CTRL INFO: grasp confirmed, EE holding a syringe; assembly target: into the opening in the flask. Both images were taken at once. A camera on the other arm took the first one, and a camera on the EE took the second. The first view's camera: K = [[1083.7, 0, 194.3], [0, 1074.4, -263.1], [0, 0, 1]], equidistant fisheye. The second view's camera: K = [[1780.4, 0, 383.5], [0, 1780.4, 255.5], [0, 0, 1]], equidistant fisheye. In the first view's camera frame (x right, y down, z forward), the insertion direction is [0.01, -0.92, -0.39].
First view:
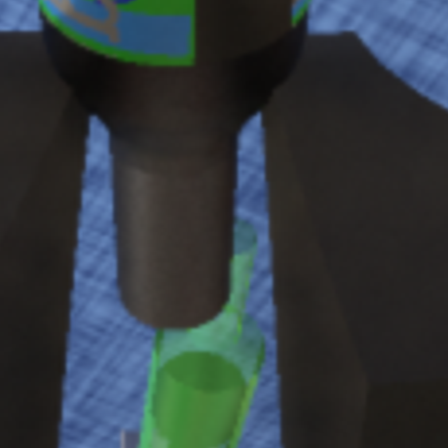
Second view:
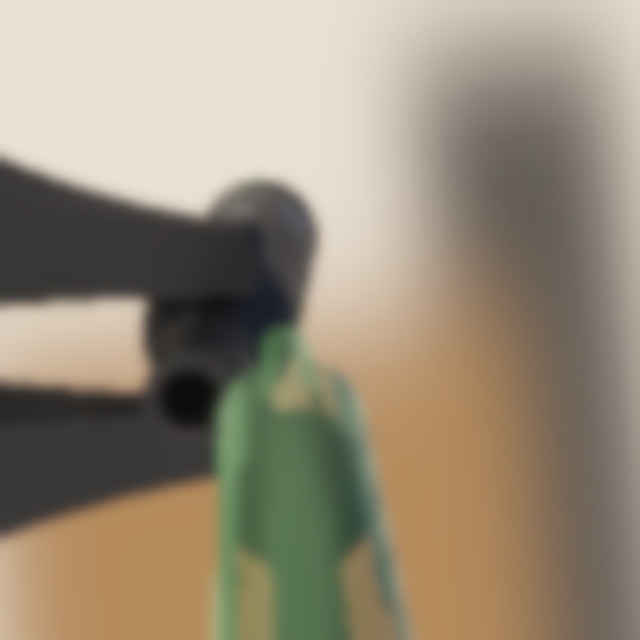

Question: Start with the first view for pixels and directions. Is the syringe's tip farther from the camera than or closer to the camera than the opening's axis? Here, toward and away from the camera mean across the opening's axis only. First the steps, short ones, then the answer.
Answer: The first view: leading end at (233, 235), opening at (174, 287)
The second view: leading end at (286, 349), opening at (189, 398)
Let g be the gap along the axis, d the offset away from the first view's camera, and s the offset to the right in the first view
s ≈ 4.9 mm
In the first view it looks -4.8 mm out along the axis: 0.61 g - 0.79 d + 0.03 s = -4.8
In the second view it looks 6.2 mm across the axis (right is positive): 0.88 d - 0.48 s = 6.2
Solving: g = 4.5 mm, d = 9.7 mm
Answer: Farther
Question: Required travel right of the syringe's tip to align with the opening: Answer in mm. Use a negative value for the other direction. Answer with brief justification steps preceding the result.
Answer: Leading end at (233, 235), opening at (174, 287)
Gap along the axis ≈ 4.5 mm
Pushed straight in, it lands at (235, 203)
Its miss has a component of 58.3 px right
Scale that way ≈ 11.96 px/mm
Offset = 58.3 / 11.96 = 4.9 mm
Answer: -4.9
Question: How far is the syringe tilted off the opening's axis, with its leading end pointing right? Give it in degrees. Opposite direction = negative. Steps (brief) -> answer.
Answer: Leading end at (233, 235)
30 mm back along its center line: (200, 386)
If it were straight, that would be at (223, 404)
The difference has a component of 23.5 px left
At about 9.2 px/mm, that's 23.5 / 9.2 = 2.6 mm
Its tail end leans asin(2.6 / 30) = 5° that way, so its leading end points right
Answer: 5
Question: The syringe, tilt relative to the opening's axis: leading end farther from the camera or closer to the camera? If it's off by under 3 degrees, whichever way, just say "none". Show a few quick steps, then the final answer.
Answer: Leading end at (233, 235)
30 mm back along its center line: (200, 386)
If it were straight, that would be at (223, 404)
The difference has a component of 15.8 px farther from the camera
At about 7.26 px/mm, that's 15.8 / 7.26 = 2.2 mm
Its tail end leans asin(2.2 / 30) = 4° that way, so its leading end points closer to the camera
Answer: Closer
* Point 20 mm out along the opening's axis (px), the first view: (175, 409)
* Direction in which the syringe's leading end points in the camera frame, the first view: [0.09, -0.88, -0.46]
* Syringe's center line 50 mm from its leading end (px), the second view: (307, 586)
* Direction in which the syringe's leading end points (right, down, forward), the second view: [-0.08, -0.25, 0.97]
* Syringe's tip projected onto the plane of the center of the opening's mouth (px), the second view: (288, 339)
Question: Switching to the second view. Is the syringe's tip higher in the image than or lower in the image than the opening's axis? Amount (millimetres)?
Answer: Higher, 5.7 mm
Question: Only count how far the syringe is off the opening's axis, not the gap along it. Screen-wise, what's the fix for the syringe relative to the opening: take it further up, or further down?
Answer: Take it further down on the screen.
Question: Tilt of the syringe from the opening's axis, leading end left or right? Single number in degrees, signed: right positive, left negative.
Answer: -5
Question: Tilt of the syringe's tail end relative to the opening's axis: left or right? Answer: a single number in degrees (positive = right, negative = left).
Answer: 5
